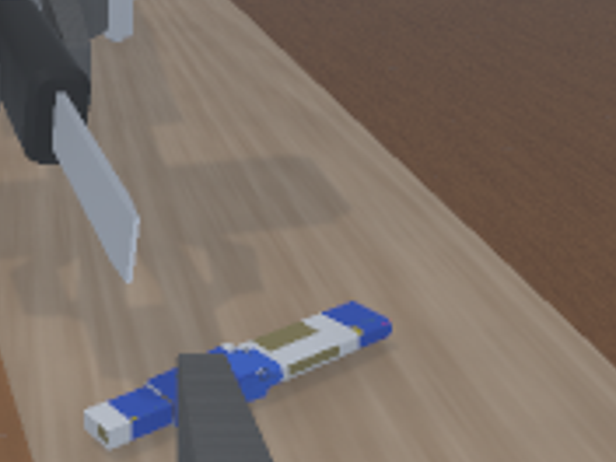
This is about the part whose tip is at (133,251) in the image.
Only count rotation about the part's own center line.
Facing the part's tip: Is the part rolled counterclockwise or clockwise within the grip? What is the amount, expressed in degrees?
clockwise, 7°
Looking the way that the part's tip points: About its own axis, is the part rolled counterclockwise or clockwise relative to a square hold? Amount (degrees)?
counterclockwise, 7°
